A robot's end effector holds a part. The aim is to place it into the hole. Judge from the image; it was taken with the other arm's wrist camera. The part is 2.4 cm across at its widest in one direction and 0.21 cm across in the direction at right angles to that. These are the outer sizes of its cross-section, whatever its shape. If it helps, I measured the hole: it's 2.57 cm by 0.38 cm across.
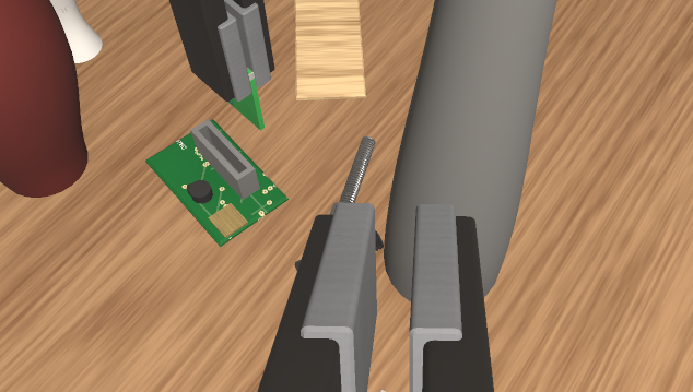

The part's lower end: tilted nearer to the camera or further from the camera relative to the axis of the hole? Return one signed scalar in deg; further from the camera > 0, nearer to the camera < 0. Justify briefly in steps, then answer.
Lower end at (242, 111)
10 mm back along its center line: (238, 94)
If it were straight, that would be at (238, 94)
The difference has a component of 0.0 px further from the camera
At about 2.1 px/mm, that's 0.0 / 2.1 = 0.0 mm
Its back end leans asin(0.0 / 10) = 0° that way
So: 0
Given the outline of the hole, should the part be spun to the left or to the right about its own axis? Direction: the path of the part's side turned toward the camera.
Left
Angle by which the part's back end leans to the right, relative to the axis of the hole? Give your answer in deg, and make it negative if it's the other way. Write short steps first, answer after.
Lower end at (242, 111)
10 mm back along its center line: (238, 94)
If it were straight, that would be at (238, 94)
The difference has a component of 0.0 px to the left
At about 2.74 px/mm, that's 0.0 / 2.74 = 0.0 mm
Its back end leans asin(0.0 / 10) = 0° that way
So: 0
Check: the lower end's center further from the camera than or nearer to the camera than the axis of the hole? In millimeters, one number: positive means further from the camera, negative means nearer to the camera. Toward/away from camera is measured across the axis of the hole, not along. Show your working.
Lower end at (242, 111), hole at (222, 149)
Gap along the axis ≈ 0.2 mm
Pushed straight in, it lands at (242, 111)
Its miss has a component of 32.1 px further from the camera
Scale that way ≈ 2.12 px/mm
Offset = 32.1 / 2.12 = 15.1 mm
So: 15.1
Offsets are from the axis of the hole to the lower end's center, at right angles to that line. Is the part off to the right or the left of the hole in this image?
The right
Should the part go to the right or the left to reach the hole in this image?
The left
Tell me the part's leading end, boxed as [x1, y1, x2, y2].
[219, 92, 264, 130]
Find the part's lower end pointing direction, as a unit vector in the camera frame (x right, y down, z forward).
[-0.07, 0.50, 0.86]
